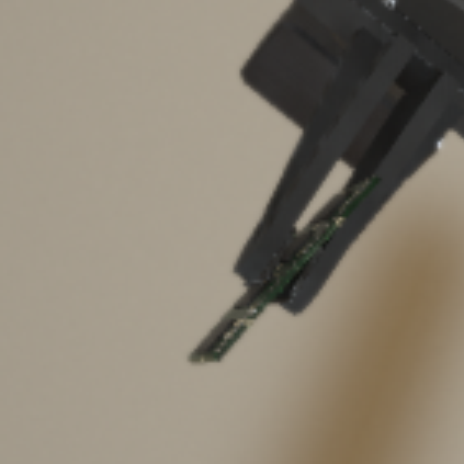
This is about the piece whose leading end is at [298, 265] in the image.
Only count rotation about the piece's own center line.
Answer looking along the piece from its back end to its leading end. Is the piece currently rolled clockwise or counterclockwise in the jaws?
counterclockwise
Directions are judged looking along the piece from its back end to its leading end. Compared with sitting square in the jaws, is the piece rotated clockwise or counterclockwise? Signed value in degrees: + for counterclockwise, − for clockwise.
10
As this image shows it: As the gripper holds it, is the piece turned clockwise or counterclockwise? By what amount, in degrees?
clockwise, 10°
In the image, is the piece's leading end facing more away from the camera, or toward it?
toward
